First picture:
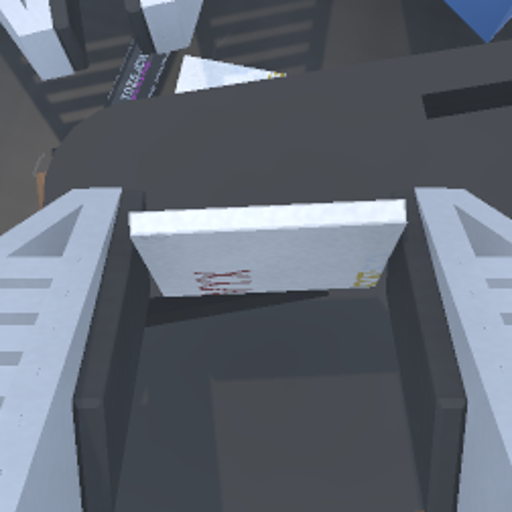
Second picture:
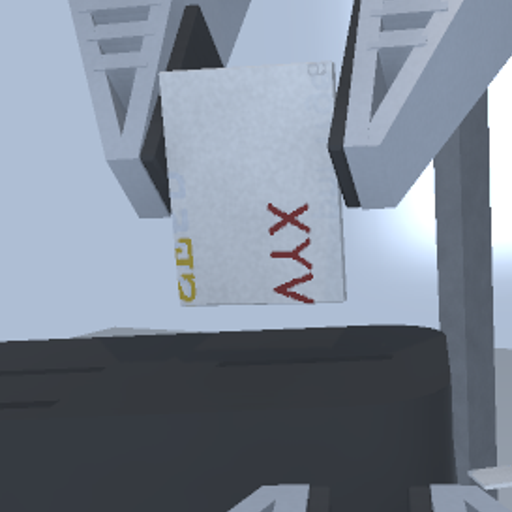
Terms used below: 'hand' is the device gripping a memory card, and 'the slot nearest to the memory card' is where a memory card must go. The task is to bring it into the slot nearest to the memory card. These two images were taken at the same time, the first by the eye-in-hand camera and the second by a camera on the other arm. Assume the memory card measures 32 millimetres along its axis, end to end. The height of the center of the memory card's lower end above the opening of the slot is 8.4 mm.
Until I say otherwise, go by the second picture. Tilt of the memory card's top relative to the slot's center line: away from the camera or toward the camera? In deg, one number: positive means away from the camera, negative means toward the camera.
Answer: 0

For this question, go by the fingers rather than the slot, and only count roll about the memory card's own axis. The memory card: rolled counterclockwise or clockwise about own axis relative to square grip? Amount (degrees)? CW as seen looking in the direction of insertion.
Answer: counterclockwise, 3°

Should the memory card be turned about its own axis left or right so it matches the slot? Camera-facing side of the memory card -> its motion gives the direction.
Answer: right

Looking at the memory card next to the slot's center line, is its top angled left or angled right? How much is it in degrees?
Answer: 0°

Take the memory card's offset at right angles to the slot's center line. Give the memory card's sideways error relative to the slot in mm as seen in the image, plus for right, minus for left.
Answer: -5 mm

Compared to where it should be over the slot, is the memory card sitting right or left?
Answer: left

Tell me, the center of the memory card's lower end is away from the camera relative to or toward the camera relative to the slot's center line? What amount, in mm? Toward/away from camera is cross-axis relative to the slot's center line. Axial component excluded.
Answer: away, 1 mm

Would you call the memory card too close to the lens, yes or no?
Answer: No
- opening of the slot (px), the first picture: (224, 299)
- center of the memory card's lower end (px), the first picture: (269, 283)
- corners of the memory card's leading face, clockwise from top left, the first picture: (164, 278), (372, 268), (374, 287), (164, 297)
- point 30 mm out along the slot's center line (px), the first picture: (213, 248)
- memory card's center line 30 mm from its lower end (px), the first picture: (267, 222)
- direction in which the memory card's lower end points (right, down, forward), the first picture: [0.01, 0.34, 0.94]
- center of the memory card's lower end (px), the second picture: (262, 303)
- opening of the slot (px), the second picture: (304, 360)
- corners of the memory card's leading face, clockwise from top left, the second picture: (180, 306), (185, 304), (346, 300), (344, 303)
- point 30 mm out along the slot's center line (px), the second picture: (289, 144)
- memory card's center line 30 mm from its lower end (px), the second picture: (247, 82)
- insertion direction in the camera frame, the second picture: [0.05, 0.97, 0.24]
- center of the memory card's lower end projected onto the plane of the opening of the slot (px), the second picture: (267, 361)
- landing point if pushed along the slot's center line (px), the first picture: (268, 295)
